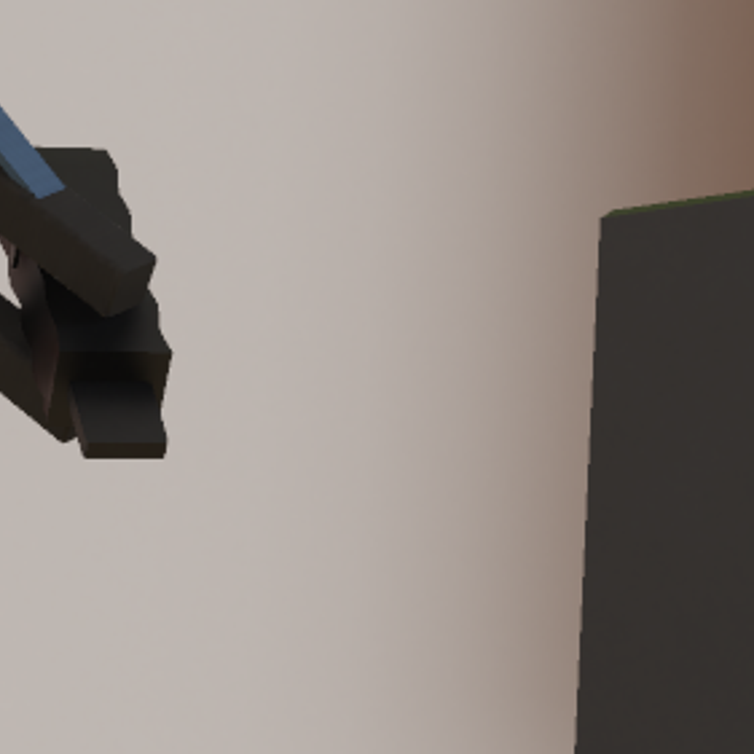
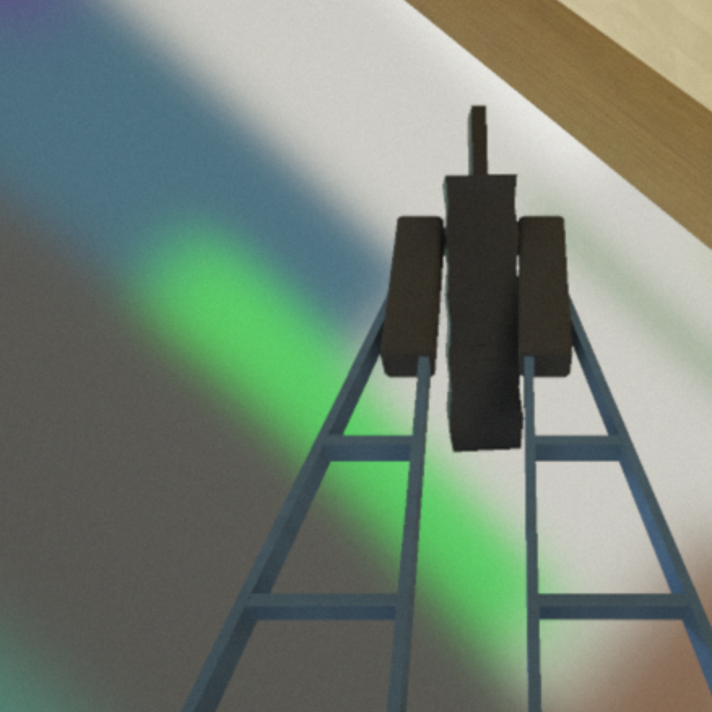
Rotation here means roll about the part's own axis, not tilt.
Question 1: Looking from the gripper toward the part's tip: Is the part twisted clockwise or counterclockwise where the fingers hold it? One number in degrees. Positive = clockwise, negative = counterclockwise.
6.6
